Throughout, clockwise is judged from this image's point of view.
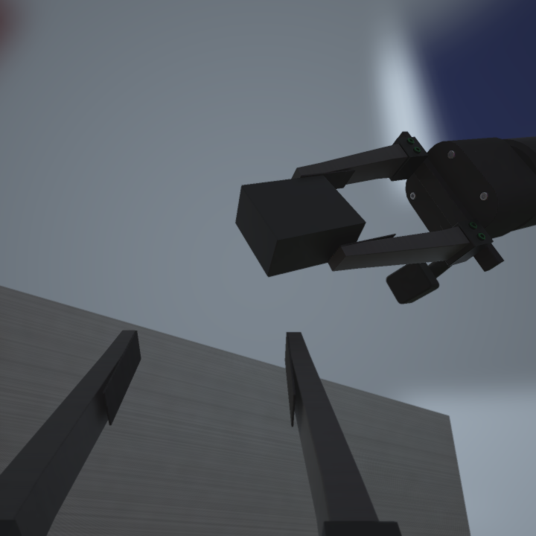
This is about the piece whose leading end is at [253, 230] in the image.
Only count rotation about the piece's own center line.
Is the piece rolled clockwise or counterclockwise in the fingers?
Counterclockwise
